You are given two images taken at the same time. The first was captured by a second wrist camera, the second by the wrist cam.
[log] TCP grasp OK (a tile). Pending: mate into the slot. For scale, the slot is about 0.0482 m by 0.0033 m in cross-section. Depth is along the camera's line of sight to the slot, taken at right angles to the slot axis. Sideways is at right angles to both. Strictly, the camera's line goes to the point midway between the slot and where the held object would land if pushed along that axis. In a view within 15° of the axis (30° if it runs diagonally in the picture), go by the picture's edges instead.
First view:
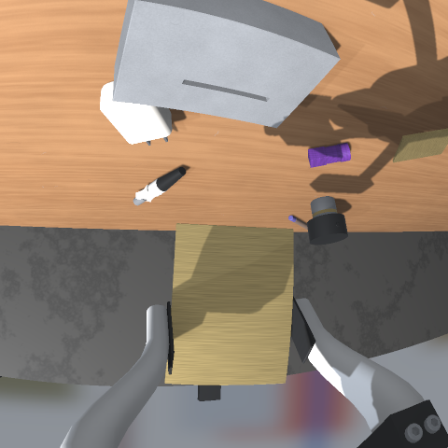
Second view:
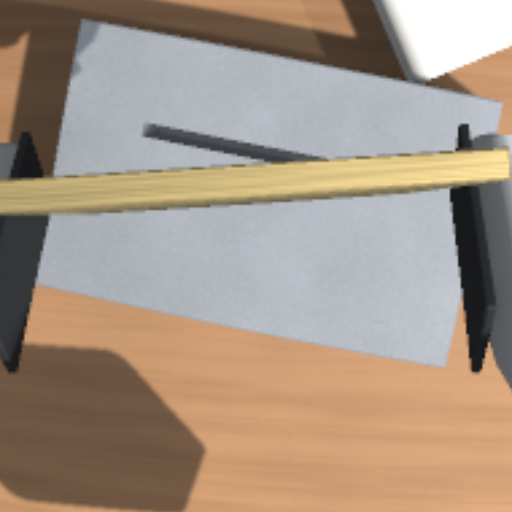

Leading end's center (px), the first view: (236, 226)
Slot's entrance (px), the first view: (228, 90)
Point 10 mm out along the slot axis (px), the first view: (231, 105)
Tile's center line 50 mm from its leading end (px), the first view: (229, 355)
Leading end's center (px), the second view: (248, 194)
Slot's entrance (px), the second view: (246, 149)
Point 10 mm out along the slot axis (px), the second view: (242, 152)
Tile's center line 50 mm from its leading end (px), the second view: (239, 185)
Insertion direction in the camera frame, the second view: [0.02, -0.06, 1.00]
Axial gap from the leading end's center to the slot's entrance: 72 mm
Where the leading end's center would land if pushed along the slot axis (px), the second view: (274, 163)
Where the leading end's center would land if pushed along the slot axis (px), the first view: (217, 85)

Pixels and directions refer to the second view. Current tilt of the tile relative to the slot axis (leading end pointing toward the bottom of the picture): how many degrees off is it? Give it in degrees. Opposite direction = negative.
7

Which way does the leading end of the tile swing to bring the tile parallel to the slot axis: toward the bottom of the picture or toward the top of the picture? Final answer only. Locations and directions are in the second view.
Up

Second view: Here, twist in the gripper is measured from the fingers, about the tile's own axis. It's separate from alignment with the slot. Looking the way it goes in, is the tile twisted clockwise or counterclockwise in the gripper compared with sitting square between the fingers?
It's twisted counterclockwise in the gripper.

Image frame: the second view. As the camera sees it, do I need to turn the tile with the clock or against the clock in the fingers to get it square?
with

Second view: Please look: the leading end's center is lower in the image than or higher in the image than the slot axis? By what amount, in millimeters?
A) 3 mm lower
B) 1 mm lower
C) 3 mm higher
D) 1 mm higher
A

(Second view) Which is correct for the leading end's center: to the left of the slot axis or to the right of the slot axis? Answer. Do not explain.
Right

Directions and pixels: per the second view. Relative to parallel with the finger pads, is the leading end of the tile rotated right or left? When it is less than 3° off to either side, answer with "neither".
Left

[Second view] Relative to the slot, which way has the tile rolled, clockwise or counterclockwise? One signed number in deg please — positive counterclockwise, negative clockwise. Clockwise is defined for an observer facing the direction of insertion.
15

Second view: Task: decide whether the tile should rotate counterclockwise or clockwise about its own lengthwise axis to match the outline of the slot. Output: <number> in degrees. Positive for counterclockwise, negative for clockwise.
-15

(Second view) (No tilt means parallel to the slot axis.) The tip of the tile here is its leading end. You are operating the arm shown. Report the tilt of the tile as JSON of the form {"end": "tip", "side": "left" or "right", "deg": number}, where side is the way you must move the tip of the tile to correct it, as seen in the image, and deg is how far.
{"end": "tip", "side": "right", "deg": 4}

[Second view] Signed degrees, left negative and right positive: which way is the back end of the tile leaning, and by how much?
+4°
